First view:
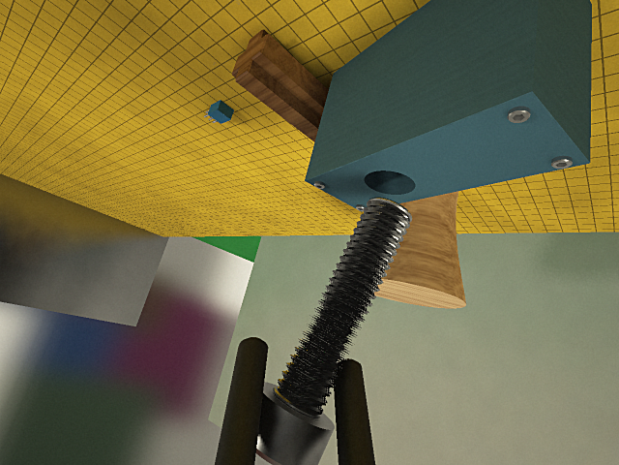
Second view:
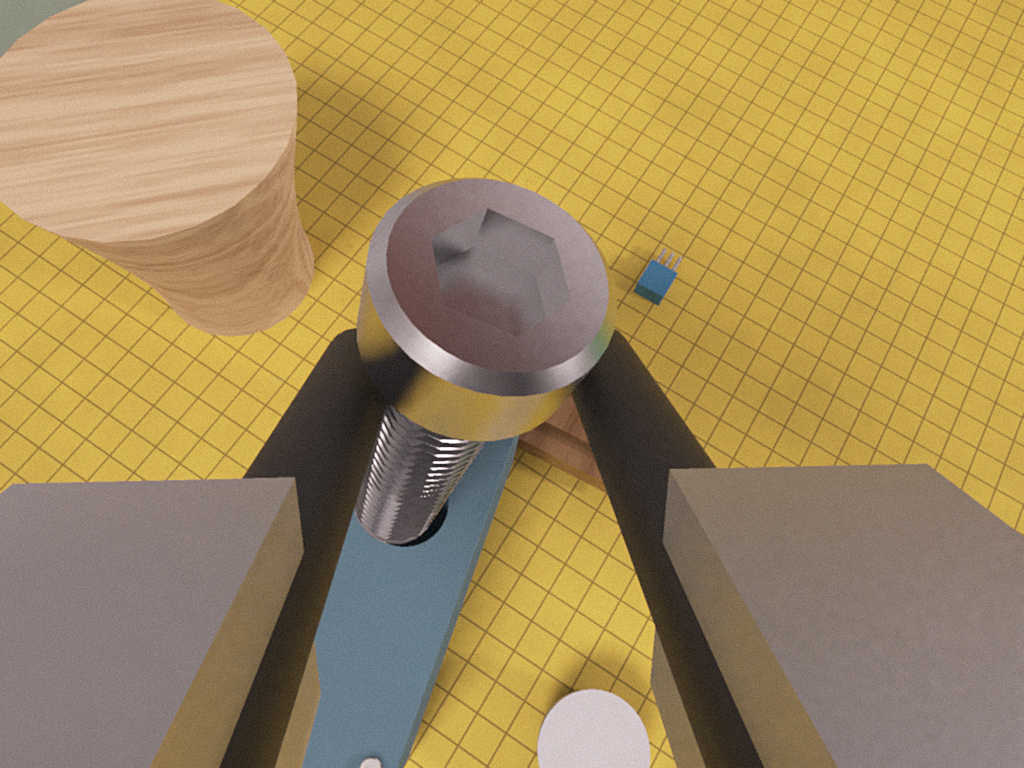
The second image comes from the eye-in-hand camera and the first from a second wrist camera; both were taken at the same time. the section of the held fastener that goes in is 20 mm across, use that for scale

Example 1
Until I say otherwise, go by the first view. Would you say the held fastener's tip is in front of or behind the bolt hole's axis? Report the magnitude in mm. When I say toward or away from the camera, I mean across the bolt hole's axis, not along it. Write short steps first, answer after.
Tip at [390, 209], bolt hole at [389, 183]
Gap along the axis ≈ 12.1 mm
Pushed straight in, it lands at [395, 183]
Its miss has a component of 1.3 px toward the viewer
Scale that way ≈ 1.08 px/mm
Offset = 1.3 / 1.08 = 1.2 mm
Final answer: in front, 1.2 mm
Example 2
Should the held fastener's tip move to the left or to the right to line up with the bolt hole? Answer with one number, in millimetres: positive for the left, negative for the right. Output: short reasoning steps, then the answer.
Tip at [390, 209], bolt hole at [389, 183]
Gap along the axis ≈ 12.1 mm
Pushed straight in, it lands at [395, 183]
Its miss has a component of 5.9 px to the right
Scale that way ≈ 2.41 px/mm
Offset = 5.9 / 2.41 = 2.4 mm
Final answer: 2.4
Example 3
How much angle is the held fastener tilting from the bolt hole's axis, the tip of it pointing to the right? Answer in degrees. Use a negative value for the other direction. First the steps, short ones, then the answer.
Tip at [390, 209]
50 mm back along its center line: [336, 320]
If it were straight, that would be at [367, 332]
The difference has a component of 32.7 px to the left
At about 2.7 px/mm, that's 32.7 / 2.7 = 12.1 mm
Its tail end leans asin(12.1 / 50) = 14° that way, so its tip points to the right
Final answer: 14
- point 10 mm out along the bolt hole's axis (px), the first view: [385, 204]
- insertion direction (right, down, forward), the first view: [0.24, -0.93, 0.28]
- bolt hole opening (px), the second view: [406, 504]
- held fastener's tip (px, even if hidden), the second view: [394, 503]
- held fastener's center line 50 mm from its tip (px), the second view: [430, 425]
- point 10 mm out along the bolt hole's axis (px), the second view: [403, 496]
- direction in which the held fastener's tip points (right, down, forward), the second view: [-0.27, 0.43, 0.86]
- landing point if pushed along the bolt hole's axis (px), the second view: [399, 512]
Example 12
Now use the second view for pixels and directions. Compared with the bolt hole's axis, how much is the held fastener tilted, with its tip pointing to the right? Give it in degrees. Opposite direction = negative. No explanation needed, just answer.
-13
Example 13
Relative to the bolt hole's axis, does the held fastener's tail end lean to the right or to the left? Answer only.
right
